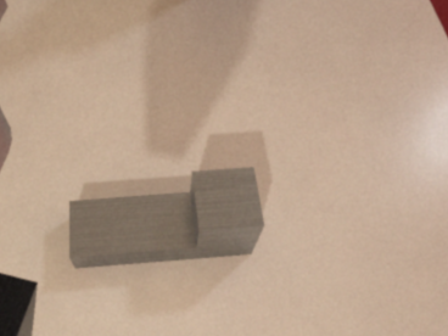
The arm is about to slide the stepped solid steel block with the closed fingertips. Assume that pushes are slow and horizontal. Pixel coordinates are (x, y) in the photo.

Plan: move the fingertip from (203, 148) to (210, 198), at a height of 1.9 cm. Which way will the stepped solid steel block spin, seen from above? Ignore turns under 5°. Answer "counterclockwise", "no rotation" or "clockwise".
clockwise
